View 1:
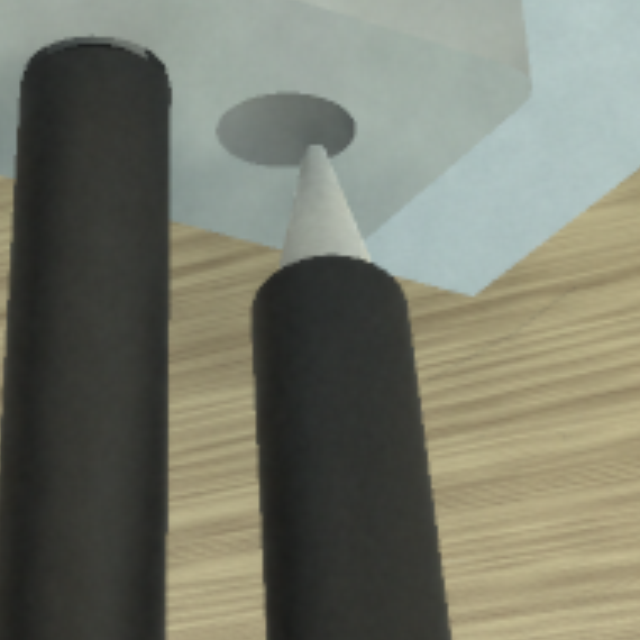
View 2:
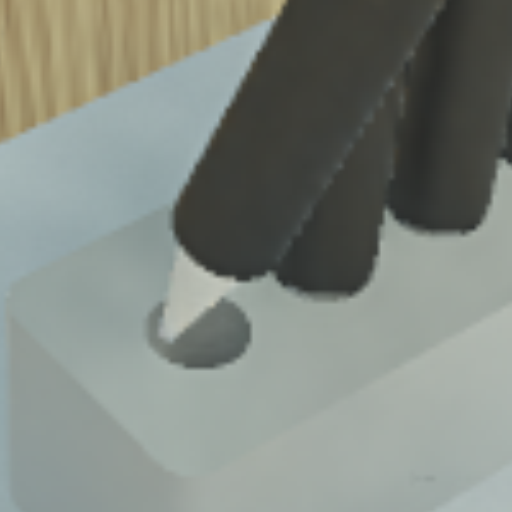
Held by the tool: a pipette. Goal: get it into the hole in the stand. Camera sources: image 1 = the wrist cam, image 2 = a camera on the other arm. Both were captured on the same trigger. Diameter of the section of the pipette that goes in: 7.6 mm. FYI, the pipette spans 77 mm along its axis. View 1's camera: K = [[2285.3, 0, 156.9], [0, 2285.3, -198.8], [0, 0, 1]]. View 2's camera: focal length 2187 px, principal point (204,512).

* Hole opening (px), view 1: (285,131)
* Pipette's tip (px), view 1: (314,152)
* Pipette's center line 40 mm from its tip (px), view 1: (355,607)
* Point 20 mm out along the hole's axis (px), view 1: (293,390)
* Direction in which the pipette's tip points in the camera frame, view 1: [0.00, -0.52, 0.85]
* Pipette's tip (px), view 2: (167,333)
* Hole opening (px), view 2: (198,330)
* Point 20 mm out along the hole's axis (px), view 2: (211,168)
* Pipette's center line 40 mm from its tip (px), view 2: (332,54)
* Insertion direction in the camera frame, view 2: [-0.06, 0.63, 0.77]
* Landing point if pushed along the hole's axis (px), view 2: (167,336)
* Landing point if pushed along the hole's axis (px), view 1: (314,147)
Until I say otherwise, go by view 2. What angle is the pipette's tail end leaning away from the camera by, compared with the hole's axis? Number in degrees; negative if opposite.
-8
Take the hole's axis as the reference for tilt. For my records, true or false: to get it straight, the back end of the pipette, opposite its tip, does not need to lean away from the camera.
False
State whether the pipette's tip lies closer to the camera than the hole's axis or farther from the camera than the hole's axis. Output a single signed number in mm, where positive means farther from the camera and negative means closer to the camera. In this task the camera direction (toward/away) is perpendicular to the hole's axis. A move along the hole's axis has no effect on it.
-1.2
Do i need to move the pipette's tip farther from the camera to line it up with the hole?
Yes
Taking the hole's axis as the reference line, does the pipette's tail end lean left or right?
Right
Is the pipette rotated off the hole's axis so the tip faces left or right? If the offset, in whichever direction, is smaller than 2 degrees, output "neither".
Left
